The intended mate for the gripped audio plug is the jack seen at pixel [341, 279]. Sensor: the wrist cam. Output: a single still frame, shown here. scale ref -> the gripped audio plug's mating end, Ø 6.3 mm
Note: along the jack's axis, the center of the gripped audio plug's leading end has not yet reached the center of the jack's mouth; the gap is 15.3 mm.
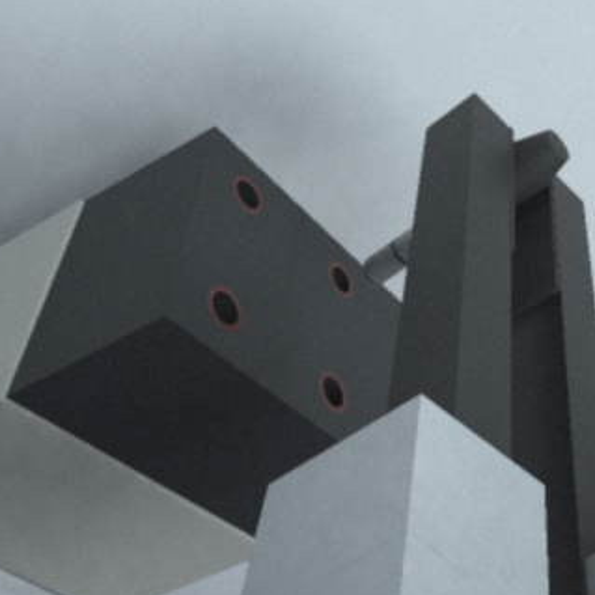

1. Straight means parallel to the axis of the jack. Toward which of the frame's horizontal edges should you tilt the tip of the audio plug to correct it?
Toward the top edge

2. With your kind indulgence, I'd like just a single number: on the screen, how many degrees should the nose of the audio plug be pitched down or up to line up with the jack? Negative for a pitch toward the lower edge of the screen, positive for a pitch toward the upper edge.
+7°

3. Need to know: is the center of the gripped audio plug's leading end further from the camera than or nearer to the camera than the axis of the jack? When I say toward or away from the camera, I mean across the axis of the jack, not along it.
nearer

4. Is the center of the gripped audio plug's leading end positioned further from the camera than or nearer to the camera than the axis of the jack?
nearer

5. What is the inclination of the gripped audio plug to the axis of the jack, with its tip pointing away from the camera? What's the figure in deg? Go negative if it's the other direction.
+7
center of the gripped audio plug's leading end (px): (371, 273)
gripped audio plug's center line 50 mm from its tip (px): (555, 146)
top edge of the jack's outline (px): (334, 266)
